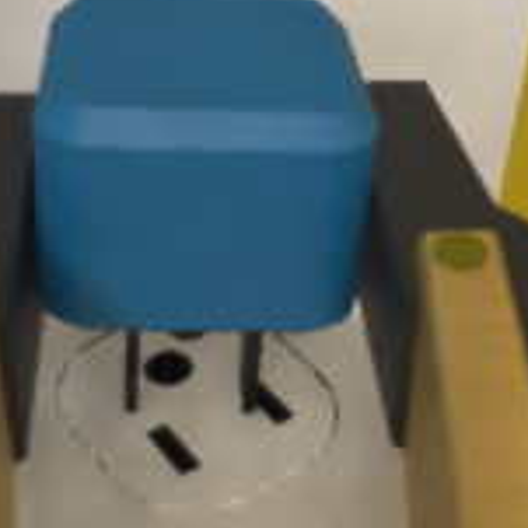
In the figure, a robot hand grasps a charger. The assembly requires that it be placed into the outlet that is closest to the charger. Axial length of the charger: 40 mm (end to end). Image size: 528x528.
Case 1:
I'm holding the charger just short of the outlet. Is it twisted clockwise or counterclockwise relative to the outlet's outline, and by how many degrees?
Clockwise, 32 degrees.
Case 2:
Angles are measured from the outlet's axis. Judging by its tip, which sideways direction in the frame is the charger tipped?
Left
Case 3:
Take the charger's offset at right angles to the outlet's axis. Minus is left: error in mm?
-0.8 mm
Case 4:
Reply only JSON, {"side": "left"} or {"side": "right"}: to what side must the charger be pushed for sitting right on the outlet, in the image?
{"side": "right"}
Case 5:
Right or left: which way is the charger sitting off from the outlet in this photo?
left
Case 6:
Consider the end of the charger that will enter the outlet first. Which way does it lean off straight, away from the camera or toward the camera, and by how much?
Toward the camera, 3°
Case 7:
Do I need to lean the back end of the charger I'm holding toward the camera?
Yes.
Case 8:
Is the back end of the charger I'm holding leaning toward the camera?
No.
